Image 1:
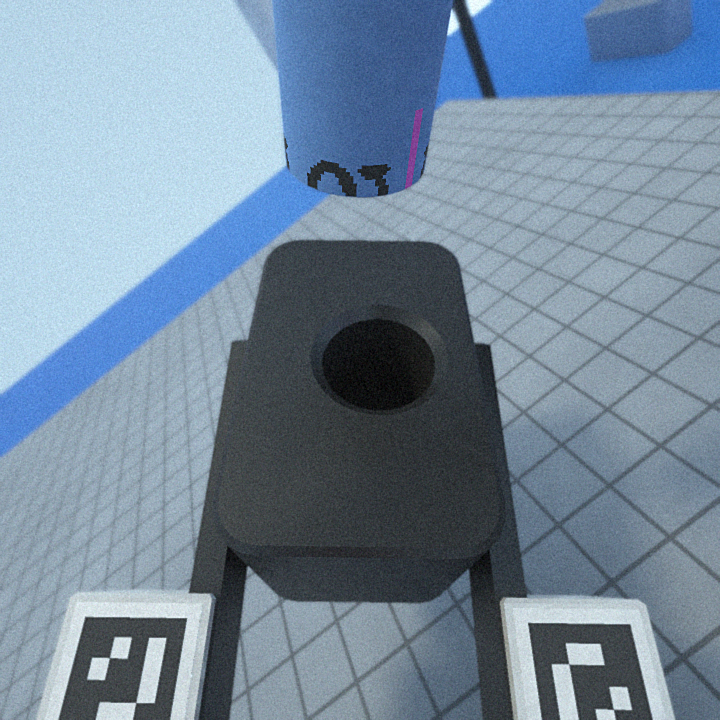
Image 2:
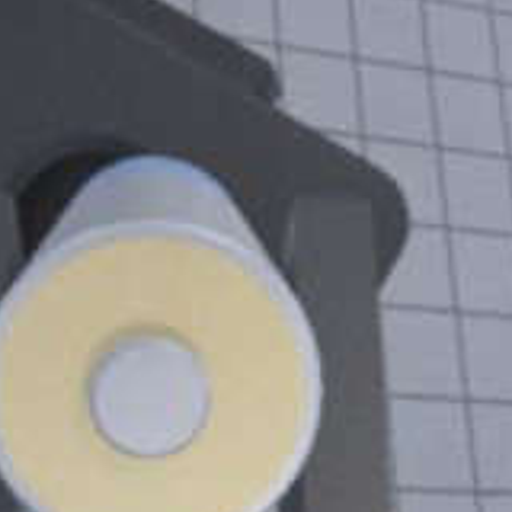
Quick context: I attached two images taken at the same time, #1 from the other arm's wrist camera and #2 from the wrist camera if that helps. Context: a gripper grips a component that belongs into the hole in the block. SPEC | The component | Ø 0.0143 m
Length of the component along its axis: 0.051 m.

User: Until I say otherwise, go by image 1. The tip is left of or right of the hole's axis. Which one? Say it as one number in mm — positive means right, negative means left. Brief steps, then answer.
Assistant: Tip at (355, 164), hole at (379, 354)
Gap along the axis ≈ 25.3 mm
Pushed straight in, it lands at (355, 325)
Its miss has a component of 24.0 px left
Scale that way ≈ 6.78 px/mm
Offset = 24.0 / 6.78 = 3.5 mm
Answer: -3.5
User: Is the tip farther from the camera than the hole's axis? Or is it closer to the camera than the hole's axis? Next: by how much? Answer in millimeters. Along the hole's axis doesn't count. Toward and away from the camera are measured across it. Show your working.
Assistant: Tip at (355, 164), hole at (379, 354)
Gap along the axis ≈ 25.3 mm
Pushed straight in, it lands at (355, 325)
Its miss has a component of 28.8 px farther from the camera
Scale that way ≈ 5.27 px/mm
Offset = 28.8 / 5.27 = 5.5 mm
Answer: Farther, 5.5 mm
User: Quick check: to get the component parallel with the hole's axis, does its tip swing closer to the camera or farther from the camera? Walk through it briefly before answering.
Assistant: Tip at (355, 164)
10 mm back along its center line: (360, 48)
If it were straight, that would be at (355, 51)
The difference has a component of 2.7 px farther from the camera
At about 4.41 px/mm, that's 2.7 / 4.41 = 0.6 mm
Its rear end leans asin(0.6 / 10) = 3° that way, so its tip points closer to the camera
Answer: Farther
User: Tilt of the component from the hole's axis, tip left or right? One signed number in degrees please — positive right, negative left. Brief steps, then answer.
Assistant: Tip at (355, 164)
10 mm back along its center line: (360, 48)
If it were straight, that would be at (355, 51)
The difference has a component of 4.9 px right
At about 11.72 px/mm, that's 4.9 / 11.72 = 0.4 mm
Its rear end leans asin(0.4 / 10) = 2° that way, so its tip points left
Answer: -2
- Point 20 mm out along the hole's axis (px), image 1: (386, 241)
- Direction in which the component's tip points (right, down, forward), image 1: [-0.05, 0.64, 0.77]
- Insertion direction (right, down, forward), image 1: [-0.01, 0.59, 0.81]
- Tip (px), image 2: (152, 248)
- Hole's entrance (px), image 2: (92, 236)
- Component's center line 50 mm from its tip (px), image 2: (149, 393)
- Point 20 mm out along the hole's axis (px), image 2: (74, 247)
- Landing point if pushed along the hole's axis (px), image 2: (160, 234)
